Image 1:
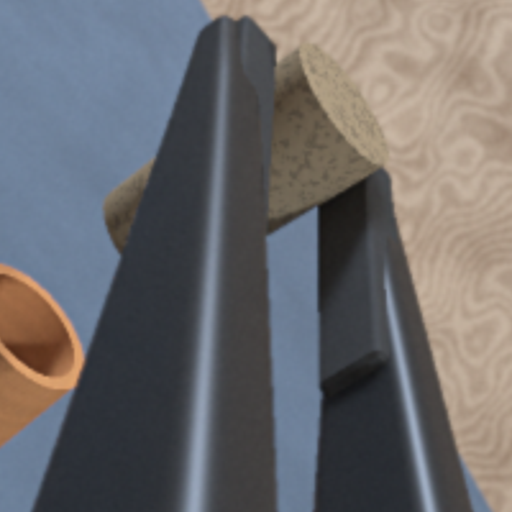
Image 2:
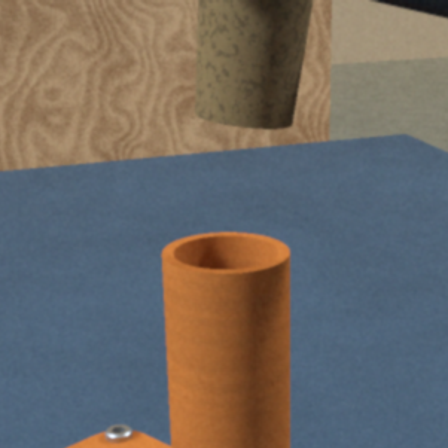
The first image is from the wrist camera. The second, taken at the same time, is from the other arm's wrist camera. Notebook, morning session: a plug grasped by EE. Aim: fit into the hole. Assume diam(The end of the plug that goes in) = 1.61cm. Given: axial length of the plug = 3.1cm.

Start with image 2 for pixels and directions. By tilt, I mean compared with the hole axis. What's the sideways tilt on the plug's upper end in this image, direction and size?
Right, 6.6°

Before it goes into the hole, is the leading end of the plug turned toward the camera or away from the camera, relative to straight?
toward

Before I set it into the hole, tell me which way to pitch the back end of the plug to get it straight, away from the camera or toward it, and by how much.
Toward the camera by 2.1°

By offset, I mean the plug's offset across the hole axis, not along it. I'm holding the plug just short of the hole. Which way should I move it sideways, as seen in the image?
Left.

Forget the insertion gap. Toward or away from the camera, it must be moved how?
Away from the camera
